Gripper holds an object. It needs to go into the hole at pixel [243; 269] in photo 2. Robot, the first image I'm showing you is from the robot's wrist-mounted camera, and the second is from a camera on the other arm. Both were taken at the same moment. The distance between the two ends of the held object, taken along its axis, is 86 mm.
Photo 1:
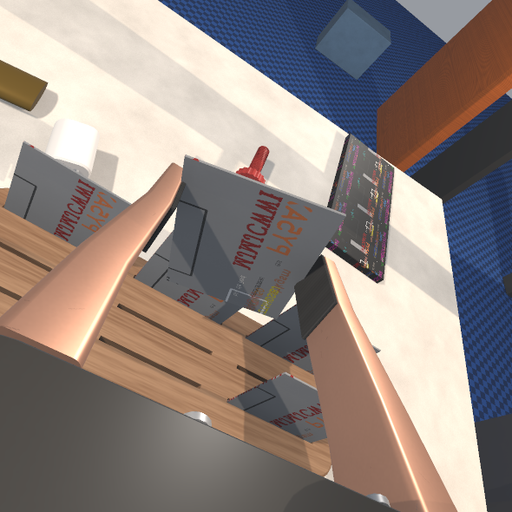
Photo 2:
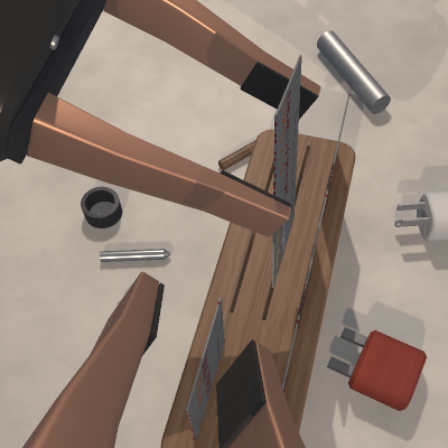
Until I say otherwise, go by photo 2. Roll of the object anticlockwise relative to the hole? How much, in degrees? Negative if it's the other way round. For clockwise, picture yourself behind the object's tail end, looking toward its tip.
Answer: +1

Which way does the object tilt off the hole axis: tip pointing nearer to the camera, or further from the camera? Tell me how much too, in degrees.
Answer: nearer, 18°

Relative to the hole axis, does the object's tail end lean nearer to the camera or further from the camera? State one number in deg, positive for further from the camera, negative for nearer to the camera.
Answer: +18

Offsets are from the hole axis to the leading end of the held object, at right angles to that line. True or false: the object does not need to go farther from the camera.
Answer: False

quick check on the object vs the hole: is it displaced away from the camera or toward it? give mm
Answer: toward the camera, 12 mm

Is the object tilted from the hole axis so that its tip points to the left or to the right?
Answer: right

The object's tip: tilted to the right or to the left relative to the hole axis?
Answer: right
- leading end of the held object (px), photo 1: (222, 299)
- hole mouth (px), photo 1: (151, 363)
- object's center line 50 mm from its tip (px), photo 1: (243, 243)
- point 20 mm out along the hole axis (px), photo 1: (167, 350)
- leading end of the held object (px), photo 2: (283, 250)
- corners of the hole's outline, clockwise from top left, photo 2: (253, 230), (256, 230), (233, 312), (229, 311)
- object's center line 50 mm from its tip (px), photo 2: (286, 162)
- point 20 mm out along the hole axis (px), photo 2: (243, 251)
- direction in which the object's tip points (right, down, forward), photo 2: [0.03, 0.72, 0.69]
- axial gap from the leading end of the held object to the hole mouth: 43 mm
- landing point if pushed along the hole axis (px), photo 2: (278, 291)
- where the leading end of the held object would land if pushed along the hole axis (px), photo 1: (183, 330)

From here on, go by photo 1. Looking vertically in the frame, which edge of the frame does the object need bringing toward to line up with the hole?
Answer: The bottom edge

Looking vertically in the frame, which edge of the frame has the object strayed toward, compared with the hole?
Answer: The top edge
